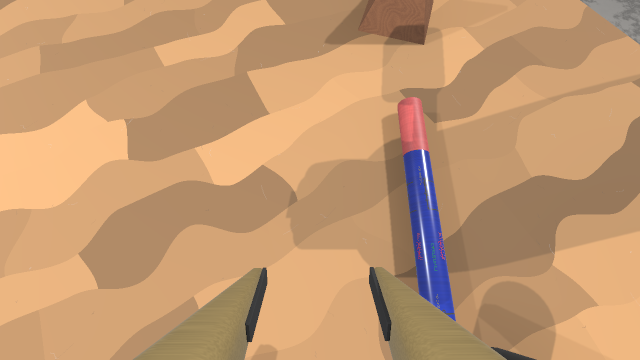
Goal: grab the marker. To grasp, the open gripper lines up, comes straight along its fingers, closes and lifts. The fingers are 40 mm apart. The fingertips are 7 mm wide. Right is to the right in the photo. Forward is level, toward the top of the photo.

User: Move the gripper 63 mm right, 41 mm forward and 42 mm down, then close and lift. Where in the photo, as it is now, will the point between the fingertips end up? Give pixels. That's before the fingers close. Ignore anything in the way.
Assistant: (424, 206)

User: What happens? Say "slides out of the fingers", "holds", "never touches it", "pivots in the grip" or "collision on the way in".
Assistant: holds
